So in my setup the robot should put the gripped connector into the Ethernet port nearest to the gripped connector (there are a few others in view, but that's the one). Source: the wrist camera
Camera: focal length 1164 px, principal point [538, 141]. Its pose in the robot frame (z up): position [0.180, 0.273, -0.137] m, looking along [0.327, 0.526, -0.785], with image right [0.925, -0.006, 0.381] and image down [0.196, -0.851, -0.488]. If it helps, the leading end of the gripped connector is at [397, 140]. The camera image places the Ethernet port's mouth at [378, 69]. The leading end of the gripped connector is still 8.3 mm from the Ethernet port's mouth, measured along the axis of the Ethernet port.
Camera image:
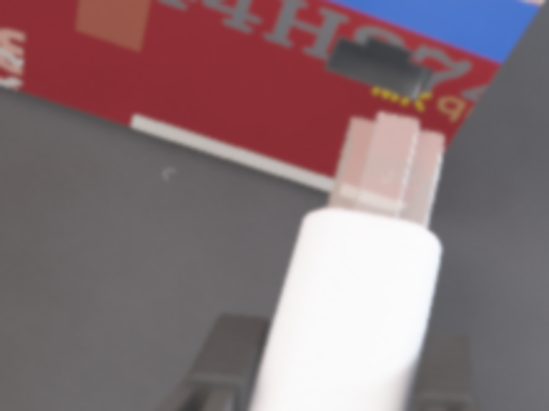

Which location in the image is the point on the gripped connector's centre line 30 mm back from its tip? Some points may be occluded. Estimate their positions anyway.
[343, 355]
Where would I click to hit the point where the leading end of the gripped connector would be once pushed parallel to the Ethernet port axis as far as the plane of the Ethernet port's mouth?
[410, 88]
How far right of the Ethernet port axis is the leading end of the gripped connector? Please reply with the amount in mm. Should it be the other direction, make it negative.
4.6
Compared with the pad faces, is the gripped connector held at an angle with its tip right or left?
right
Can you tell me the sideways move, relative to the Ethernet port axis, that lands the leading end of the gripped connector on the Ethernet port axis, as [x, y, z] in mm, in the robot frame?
[-4.8, 0.7, 1.7]
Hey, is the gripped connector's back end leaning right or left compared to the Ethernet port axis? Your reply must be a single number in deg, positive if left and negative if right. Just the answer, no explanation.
-0.1
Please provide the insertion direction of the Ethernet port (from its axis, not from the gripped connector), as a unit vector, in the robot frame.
[0.15, 0.99, 0.00]
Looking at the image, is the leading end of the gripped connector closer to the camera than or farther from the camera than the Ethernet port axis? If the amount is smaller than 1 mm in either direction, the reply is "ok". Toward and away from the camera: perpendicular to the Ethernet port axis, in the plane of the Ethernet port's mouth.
farther
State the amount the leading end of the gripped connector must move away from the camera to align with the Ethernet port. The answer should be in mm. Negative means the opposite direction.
-2.4
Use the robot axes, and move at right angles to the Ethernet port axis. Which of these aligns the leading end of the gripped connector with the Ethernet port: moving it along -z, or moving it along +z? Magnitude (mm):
+z, 1.7 mm
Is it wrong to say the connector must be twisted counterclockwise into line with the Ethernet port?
Yes
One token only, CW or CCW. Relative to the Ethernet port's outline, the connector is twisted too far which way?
CCW
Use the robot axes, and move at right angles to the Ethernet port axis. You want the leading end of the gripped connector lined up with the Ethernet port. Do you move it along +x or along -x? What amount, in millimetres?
-x, 4.8 mm
